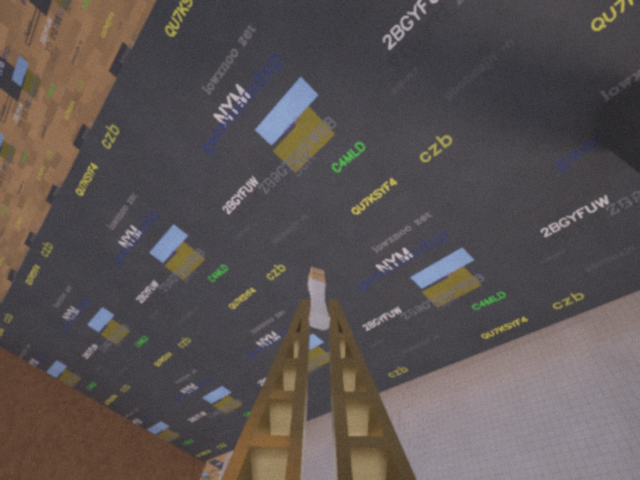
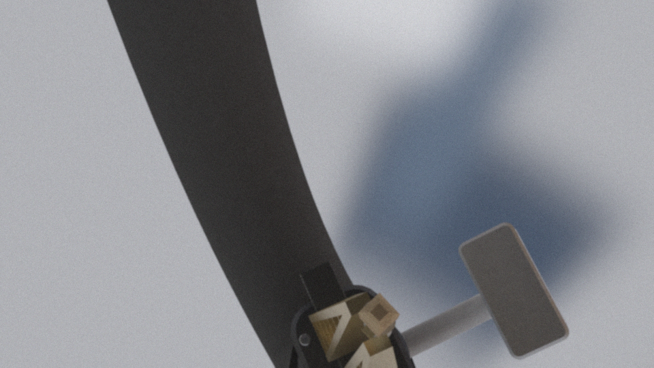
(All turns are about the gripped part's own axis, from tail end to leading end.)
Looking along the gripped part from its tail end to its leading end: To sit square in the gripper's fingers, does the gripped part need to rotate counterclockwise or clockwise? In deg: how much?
counterclockwise, 19°
